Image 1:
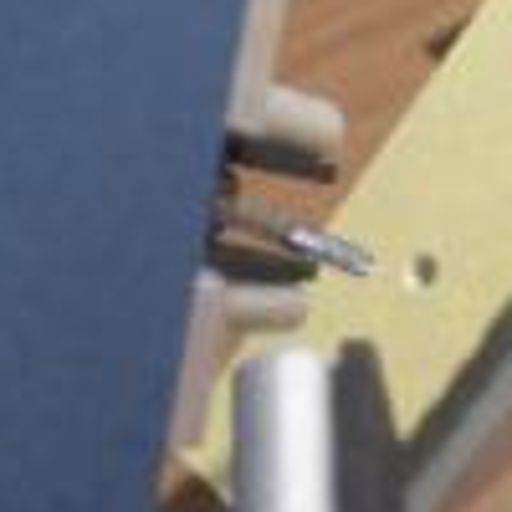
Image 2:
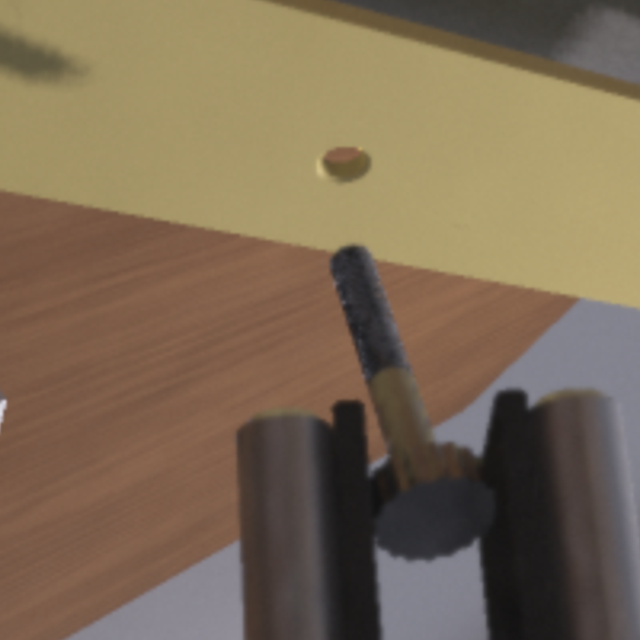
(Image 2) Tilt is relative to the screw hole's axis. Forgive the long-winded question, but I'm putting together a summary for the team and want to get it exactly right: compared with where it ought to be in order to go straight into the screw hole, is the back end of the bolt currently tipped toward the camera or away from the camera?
Toward
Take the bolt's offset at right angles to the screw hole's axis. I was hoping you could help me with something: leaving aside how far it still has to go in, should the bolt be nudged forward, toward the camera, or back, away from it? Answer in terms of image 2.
back
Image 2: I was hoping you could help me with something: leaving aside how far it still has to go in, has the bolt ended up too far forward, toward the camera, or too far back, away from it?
forward
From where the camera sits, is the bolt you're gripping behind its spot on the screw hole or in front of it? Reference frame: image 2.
In front
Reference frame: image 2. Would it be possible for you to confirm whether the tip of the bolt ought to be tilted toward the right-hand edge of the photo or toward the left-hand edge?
It ought to be tilted toward the right-hand edge.
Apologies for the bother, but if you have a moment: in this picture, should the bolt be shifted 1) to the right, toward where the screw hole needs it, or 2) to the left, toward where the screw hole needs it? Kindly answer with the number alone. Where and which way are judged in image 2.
1
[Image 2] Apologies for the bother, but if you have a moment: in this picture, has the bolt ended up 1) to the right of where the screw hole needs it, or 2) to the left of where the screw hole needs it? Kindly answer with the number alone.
2
